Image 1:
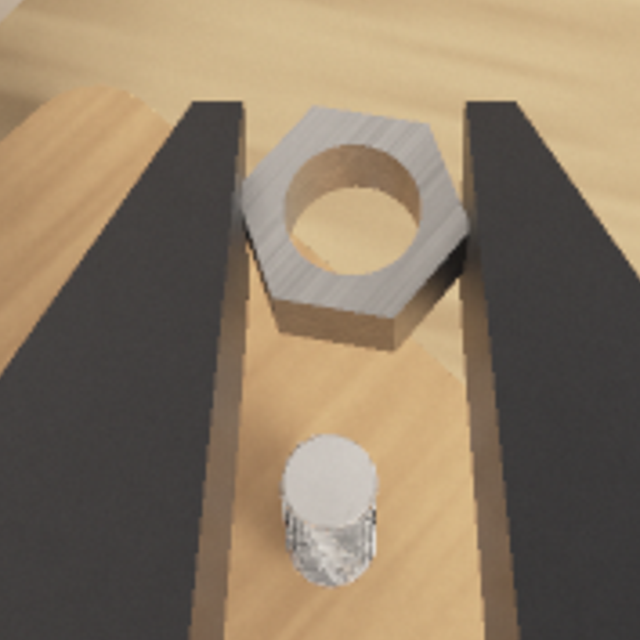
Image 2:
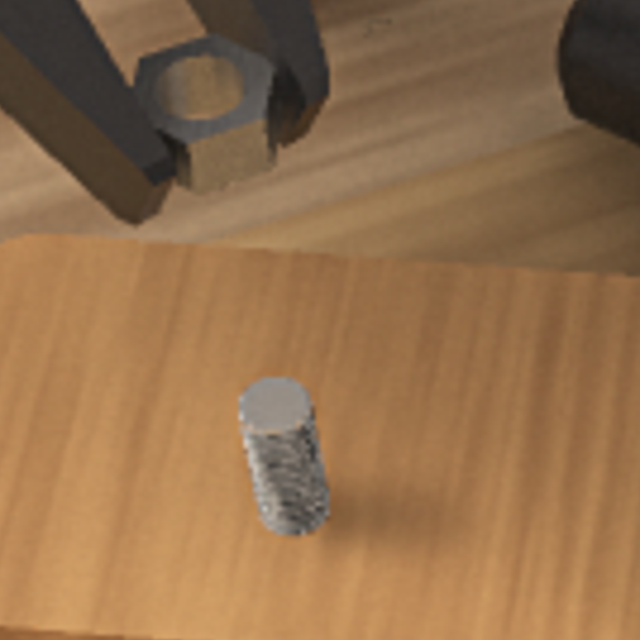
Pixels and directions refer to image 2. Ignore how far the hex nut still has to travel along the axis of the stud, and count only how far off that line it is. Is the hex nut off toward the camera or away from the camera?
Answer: toward the camera
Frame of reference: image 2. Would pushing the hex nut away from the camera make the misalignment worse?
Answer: No
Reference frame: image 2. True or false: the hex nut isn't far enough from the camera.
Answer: True
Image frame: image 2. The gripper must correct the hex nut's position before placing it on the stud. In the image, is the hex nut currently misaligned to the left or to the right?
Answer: To the left
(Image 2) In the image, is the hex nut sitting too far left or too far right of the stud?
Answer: Left
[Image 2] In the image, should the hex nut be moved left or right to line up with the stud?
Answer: Right
